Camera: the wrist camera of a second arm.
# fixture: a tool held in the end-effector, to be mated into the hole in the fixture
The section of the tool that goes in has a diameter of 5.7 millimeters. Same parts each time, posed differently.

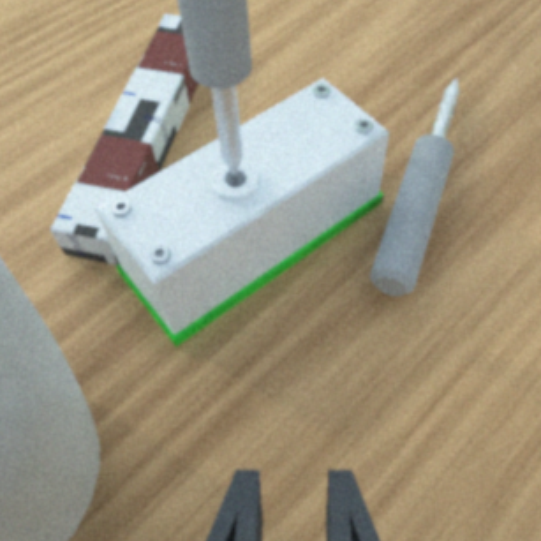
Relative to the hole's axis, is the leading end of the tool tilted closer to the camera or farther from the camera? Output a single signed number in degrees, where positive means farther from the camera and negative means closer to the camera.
0
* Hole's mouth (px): (235, 177)
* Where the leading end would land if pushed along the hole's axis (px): (235, 177)

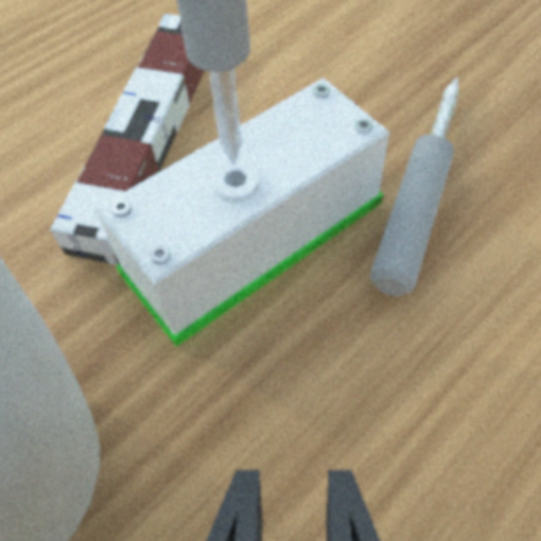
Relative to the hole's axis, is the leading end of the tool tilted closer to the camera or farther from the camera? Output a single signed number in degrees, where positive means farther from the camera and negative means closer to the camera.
0
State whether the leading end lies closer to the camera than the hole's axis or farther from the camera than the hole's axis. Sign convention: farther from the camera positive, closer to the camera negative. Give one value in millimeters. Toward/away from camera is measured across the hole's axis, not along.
0
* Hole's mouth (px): (235, 177)
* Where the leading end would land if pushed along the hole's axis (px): (235, 177)

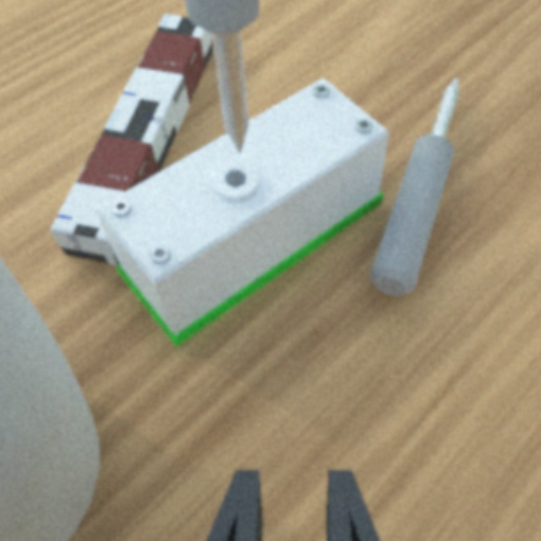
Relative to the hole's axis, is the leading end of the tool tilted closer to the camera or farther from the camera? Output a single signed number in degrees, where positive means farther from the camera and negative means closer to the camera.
-3
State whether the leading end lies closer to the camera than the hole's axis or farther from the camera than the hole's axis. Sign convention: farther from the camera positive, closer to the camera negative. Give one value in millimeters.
-9
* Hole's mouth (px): (235, 177)
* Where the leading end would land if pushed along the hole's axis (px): (245, 203)

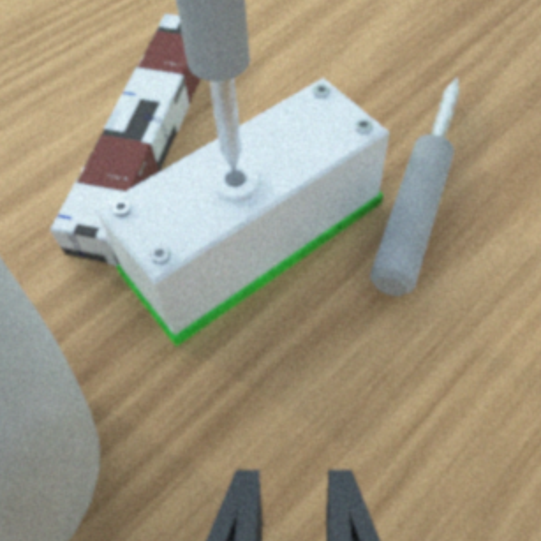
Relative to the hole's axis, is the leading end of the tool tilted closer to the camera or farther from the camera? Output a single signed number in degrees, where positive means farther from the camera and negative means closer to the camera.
0
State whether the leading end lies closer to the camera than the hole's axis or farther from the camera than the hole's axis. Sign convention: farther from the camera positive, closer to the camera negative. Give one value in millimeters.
1
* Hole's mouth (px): (235, 177)
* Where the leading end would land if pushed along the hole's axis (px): (234, 174)

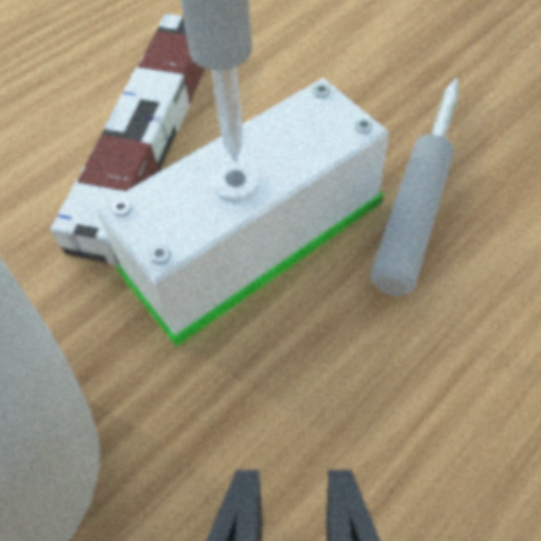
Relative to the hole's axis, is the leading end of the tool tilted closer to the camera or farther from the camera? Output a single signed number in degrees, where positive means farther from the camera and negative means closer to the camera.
0
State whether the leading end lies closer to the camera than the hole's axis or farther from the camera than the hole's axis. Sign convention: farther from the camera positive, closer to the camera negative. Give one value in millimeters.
2
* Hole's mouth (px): (235, 177)
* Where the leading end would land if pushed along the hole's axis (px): (236, 170)

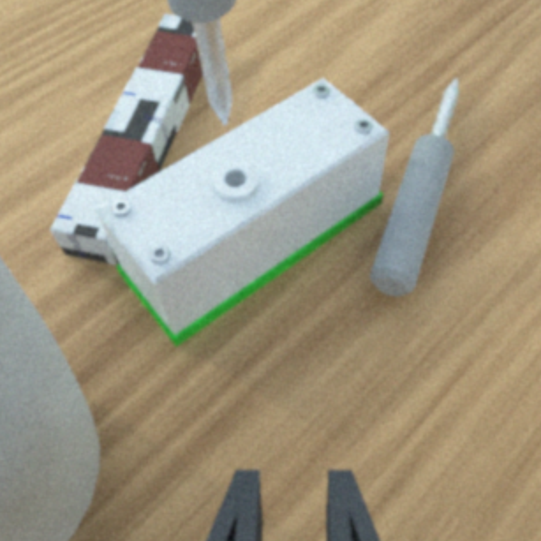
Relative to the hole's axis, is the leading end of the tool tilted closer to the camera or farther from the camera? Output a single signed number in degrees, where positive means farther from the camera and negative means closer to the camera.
3
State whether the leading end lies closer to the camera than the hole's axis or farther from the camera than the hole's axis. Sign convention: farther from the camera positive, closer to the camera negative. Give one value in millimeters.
4
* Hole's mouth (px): (235, 177)
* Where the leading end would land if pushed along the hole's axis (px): (231, 167)

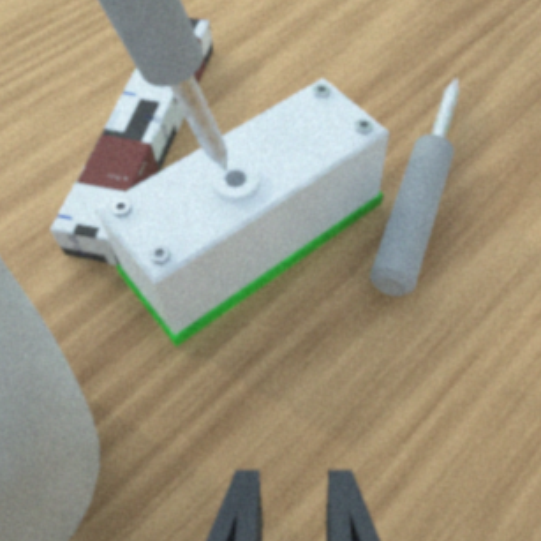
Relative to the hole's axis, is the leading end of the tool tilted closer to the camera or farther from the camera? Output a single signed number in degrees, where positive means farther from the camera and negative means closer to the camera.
1
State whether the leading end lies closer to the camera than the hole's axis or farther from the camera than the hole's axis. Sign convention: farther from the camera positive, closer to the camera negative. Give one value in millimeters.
-4
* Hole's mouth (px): (235, 177)
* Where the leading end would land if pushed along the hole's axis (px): (229, 189)
